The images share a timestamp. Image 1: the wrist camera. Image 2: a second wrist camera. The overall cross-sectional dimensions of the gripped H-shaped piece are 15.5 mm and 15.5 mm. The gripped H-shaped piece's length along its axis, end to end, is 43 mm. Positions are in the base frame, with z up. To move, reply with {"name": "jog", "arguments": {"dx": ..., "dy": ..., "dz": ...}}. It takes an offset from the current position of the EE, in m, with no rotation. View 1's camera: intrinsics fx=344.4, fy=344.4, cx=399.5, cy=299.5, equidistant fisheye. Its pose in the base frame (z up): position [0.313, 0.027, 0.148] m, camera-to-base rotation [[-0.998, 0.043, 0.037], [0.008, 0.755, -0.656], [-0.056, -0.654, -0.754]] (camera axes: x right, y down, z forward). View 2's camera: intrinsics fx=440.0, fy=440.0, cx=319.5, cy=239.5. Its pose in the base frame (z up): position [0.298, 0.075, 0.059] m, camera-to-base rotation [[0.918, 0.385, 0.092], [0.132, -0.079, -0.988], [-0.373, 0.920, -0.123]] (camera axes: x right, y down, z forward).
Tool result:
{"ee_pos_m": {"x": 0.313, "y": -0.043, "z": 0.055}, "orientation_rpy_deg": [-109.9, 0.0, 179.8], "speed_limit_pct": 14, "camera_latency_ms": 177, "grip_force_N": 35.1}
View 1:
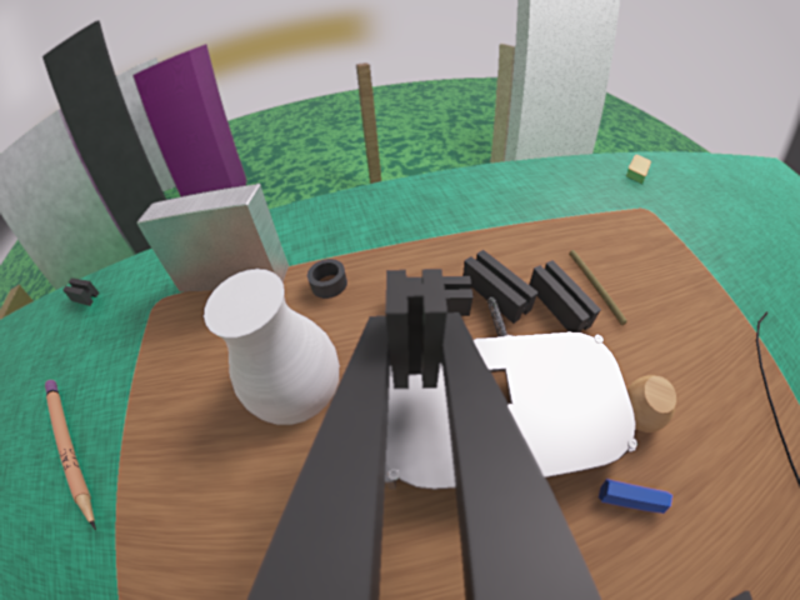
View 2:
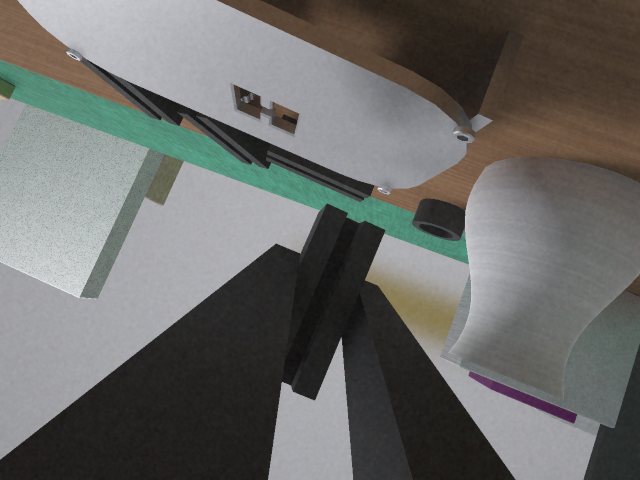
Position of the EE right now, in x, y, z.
{"x": 0.313, "y": -0.043, "z": 0.055}
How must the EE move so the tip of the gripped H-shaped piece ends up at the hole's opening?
{"name": "jog", "arguments": {"dx": -0.030, "dy": 0.000, "dz": -0.017}}
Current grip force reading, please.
35.1 N
